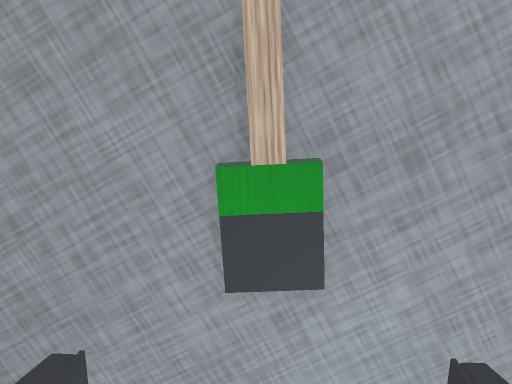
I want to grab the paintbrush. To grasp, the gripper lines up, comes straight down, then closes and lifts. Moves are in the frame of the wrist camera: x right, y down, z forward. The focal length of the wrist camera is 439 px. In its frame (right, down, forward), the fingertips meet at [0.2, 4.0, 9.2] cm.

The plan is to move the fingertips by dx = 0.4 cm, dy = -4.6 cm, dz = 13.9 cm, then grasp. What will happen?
It's held firmly, and lifts cleanly.

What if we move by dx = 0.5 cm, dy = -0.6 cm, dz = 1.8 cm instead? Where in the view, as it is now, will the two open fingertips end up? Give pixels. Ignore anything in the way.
[135, 322] and [434, 328]

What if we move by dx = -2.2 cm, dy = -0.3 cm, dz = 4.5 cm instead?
[71, 309] and [311, 314]

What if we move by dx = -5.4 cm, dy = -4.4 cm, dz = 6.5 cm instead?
[6, 178] and [215, 181]

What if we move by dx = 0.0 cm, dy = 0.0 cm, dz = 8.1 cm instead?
[166, 292] and [356, 295]

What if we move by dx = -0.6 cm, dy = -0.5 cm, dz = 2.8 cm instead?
[105, 316] and [380, 322]
